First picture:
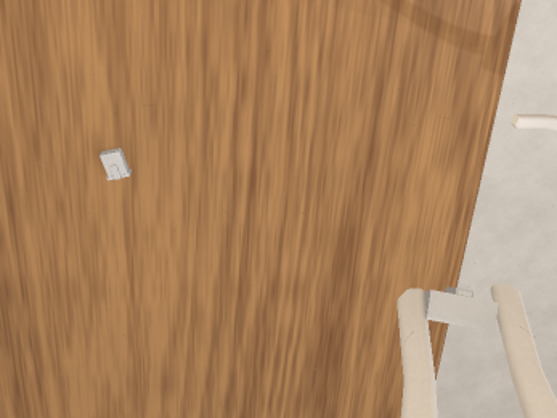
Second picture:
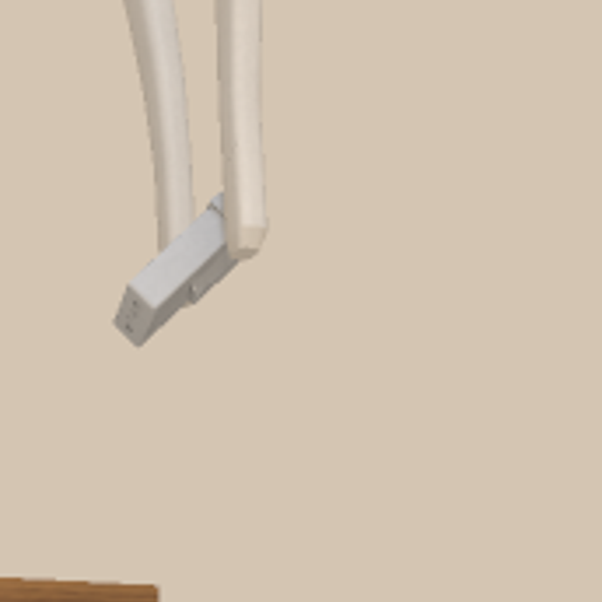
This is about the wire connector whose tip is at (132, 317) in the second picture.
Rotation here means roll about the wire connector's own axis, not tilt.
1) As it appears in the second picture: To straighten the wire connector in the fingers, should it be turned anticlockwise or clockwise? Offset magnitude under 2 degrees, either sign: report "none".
clockwise

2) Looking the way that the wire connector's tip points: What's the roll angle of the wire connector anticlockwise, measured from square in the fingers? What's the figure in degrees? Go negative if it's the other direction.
-13
